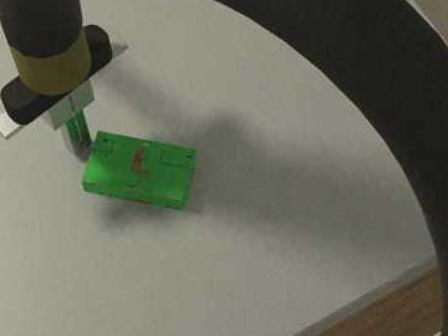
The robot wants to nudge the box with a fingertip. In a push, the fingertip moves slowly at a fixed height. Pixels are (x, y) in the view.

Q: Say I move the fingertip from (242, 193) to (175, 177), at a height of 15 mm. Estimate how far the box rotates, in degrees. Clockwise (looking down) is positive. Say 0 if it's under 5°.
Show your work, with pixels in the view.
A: In the view, it goes mostly left.
The center of mass is at (140, 170).
The push's line passes through the center of mass.
Pushing left, through the center of mass, slides it with almost no turn.
Answer: 0
